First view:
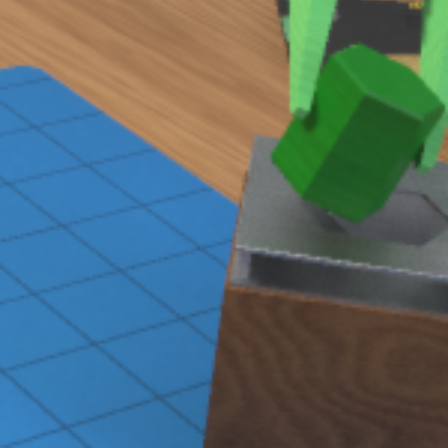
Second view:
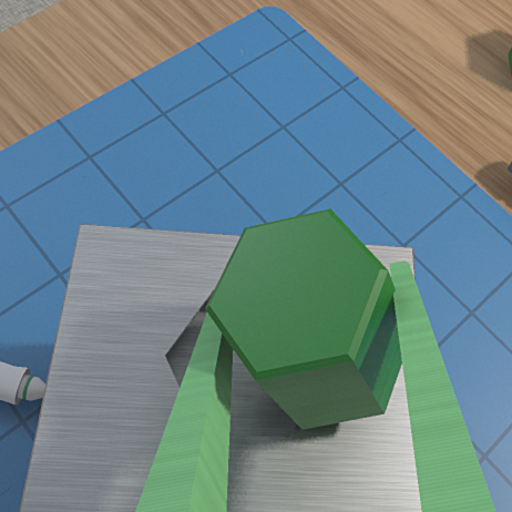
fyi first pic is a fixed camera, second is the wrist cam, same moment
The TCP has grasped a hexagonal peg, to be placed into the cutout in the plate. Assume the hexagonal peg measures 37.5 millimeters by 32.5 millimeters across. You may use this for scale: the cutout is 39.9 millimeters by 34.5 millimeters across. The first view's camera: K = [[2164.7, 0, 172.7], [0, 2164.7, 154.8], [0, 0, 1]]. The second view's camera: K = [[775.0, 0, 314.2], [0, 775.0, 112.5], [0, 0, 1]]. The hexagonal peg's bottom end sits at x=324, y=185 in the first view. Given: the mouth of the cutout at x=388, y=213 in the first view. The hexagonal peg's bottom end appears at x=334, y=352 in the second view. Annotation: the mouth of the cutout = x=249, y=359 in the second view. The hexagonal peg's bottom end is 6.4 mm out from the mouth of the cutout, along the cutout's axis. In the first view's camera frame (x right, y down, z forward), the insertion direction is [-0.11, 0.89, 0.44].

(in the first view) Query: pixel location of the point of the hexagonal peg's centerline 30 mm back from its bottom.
x=375, y=103
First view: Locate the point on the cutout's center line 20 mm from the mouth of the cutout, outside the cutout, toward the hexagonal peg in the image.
x=398, y=152
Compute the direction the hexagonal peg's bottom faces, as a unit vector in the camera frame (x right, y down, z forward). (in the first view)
[-0.46, 0.79, 0.41]
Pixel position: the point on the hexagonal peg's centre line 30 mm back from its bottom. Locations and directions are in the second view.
x=304, y=304
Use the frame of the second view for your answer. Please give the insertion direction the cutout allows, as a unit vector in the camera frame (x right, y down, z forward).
[-0.14, 0.59, 0.79]
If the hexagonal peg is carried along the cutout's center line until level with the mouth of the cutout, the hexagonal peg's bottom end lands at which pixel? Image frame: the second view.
x=330, y=361
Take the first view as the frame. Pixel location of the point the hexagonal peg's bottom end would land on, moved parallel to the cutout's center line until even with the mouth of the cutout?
x=321, y=205
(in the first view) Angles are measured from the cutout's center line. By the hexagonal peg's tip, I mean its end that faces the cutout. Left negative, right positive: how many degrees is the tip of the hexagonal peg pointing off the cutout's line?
-21°
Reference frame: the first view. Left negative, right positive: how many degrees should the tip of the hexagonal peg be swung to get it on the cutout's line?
21°
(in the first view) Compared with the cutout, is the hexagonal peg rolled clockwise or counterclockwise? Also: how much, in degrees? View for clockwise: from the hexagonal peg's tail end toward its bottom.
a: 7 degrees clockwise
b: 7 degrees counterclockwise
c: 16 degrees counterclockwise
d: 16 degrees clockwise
b
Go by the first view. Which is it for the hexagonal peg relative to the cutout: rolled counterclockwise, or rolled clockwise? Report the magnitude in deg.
counterclockwise, 7 degrees
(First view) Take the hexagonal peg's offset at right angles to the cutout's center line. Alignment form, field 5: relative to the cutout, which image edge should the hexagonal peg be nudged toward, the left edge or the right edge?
Right edge
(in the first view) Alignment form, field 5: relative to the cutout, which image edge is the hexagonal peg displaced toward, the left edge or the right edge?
Left edge
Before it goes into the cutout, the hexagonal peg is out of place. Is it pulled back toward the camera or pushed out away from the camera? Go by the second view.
Pushed out
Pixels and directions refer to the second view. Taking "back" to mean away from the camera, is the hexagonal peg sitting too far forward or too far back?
too far back
